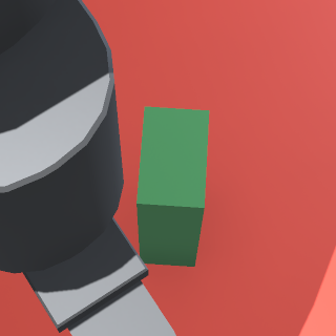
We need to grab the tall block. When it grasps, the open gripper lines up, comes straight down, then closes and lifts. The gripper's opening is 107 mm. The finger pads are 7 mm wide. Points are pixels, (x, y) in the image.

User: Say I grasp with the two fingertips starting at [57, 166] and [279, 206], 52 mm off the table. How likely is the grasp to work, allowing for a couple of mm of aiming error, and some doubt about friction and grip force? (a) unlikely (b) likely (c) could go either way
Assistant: b
